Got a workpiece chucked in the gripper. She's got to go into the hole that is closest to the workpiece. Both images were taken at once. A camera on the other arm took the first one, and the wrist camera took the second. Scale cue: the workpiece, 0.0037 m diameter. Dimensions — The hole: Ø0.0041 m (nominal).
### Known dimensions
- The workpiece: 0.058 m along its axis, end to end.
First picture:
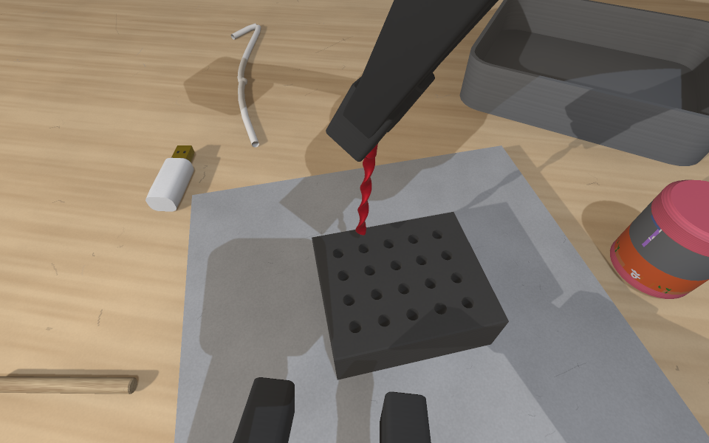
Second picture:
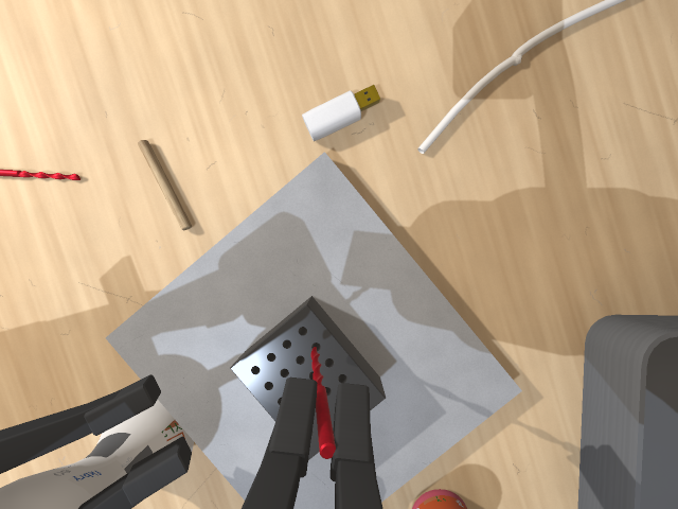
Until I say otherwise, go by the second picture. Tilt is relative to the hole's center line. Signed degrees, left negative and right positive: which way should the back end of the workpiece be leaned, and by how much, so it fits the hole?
-8°

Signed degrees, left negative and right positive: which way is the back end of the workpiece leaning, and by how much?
+8°

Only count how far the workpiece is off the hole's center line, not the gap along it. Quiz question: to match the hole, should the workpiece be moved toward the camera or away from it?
Away from it
